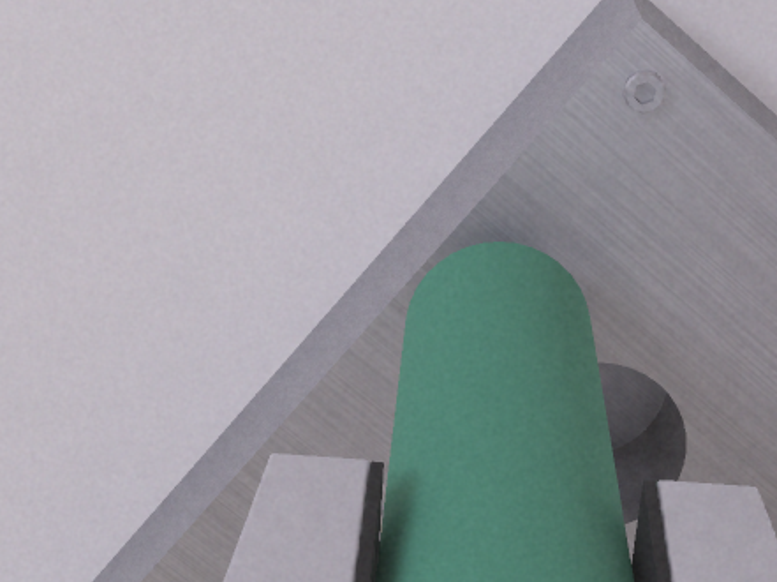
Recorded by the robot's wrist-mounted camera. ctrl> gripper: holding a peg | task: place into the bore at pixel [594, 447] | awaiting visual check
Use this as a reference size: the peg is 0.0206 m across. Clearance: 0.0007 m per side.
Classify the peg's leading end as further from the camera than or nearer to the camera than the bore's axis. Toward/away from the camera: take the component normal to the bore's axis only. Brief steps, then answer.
Tip at (497, 325), bore at (594, 447)
Gap along the axis ≈ 9.1 mm
Pushed straight in, it lands at (496, 299)
Its miss has a component of 157.2 px nearer to the camera
Scale that way ≈ 7.92 px/mm
Offset = 157.2 / 7.92 = 19.8 mm
Final answer: nearer
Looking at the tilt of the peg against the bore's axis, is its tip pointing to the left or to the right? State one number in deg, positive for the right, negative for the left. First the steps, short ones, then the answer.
Tip at (497, 325)
50 mm back along its center line: (501, 515)
If it were straight, that would be at (501, 515)
The difference has a component of 0.0 px to the left
At about 11.54 px/mm, that's 0.0 / 11.54 = 0.0 mm
Its tail end leans asin(0.0 / 50) = 0° that way
Final answer: 0
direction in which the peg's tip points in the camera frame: [0.06, -0.42, 0.91]
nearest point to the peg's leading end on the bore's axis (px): (599, 478)
